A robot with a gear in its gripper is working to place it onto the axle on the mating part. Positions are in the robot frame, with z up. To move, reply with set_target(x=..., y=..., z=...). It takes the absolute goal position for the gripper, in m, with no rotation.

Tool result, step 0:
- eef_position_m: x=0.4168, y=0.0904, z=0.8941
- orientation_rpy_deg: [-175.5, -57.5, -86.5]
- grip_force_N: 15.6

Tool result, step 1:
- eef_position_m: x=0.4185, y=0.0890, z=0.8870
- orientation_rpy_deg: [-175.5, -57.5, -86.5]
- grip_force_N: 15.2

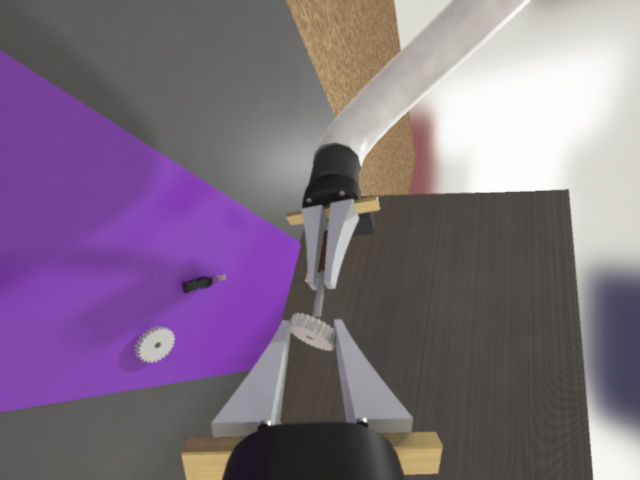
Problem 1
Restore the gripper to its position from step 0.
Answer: set_target(x=0.4168, y=0.0904, z=0.8941)
